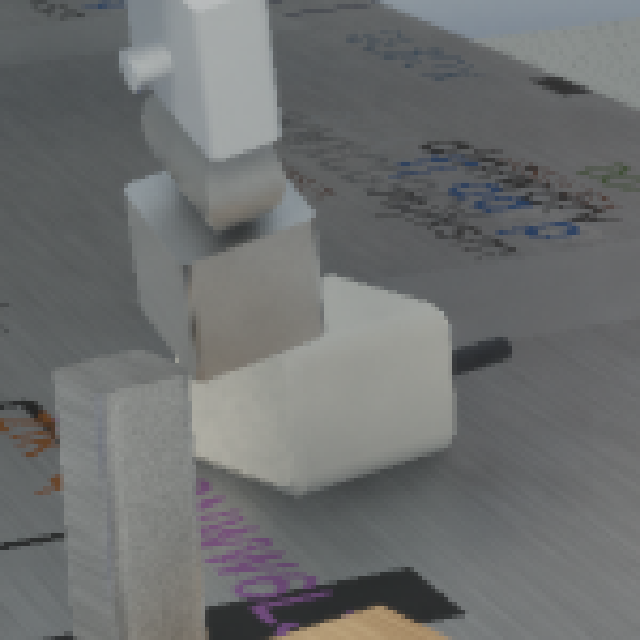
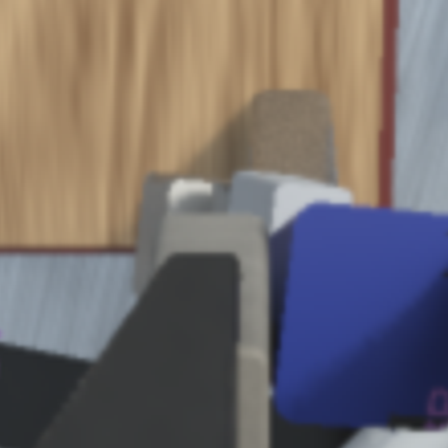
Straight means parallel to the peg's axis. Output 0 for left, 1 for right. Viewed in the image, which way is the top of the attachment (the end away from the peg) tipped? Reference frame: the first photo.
0
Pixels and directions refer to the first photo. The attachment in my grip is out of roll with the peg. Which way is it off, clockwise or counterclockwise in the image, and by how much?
Clockwise, by 8.9°.
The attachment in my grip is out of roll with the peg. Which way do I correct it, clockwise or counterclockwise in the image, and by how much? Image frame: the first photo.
Counterclockwise, by 8.9°.
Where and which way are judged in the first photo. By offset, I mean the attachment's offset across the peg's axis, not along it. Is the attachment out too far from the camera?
Yes
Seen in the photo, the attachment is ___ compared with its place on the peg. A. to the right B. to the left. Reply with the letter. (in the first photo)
A
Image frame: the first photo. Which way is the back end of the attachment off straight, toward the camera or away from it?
Toward the camera, by 23.6°.
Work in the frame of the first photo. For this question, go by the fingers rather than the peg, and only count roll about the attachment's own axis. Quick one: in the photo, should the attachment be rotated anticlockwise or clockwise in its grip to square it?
It should be rotated anticlockwise in its grip.
